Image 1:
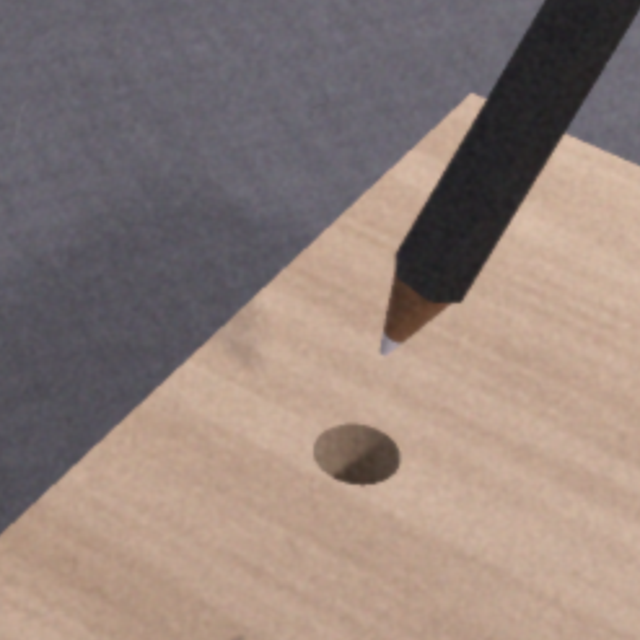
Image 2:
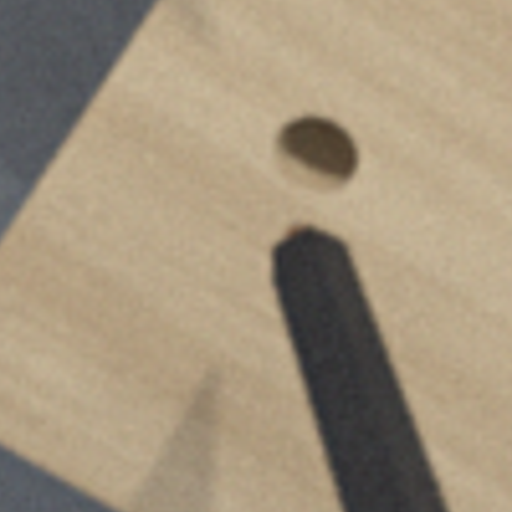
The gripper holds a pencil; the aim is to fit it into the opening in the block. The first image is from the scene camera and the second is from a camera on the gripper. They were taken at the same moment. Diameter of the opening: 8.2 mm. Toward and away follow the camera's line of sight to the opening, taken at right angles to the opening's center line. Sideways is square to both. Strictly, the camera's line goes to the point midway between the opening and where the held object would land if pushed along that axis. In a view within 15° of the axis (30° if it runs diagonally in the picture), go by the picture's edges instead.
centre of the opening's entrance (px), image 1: (357, 454)
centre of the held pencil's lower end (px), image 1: (383, 353)
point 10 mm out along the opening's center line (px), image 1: (368, 373)
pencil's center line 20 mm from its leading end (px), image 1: (484, 184)
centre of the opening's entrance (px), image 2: (315, 154)
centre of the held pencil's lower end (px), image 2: (295, 223)
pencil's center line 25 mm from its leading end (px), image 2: (335, 339)
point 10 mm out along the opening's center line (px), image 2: (291, 203)
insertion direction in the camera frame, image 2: [0.03, -0.44, 0.90]
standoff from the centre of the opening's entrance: 13.0 mm
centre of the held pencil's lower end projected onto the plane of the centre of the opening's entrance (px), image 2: (326, 159)
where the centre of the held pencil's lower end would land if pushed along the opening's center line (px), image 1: (368, 458)

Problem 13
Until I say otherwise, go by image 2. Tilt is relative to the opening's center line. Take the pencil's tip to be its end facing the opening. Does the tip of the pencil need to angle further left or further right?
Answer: Further right

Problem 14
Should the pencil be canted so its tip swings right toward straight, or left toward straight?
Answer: Right

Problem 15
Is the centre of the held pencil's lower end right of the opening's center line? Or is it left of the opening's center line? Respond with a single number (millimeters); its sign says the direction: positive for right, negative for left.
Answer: 1.1

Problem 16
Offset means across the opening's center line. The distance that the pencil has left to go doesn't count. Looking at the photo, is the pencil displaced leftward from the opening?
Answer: No

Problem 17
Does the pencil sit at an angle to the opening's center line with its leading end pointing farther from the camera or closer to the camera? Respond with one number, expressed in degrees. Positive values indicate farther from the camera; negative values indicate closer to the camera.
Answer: 14

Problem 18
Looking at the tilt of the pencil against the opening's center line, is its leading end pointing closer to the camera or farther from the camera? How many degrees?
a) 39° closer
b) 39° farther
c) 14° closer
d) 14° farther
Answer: d

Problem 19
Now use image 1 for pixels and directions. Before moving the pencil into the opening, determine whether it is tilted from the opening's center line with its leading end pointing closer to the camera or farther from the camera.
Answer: closer

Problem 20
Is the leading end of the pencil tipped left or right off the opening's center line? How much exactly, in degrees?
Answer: 19° left

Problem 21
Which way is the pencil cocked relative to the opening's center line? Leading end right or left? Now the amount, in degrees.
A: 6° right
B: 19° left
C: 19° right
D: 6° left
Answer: B
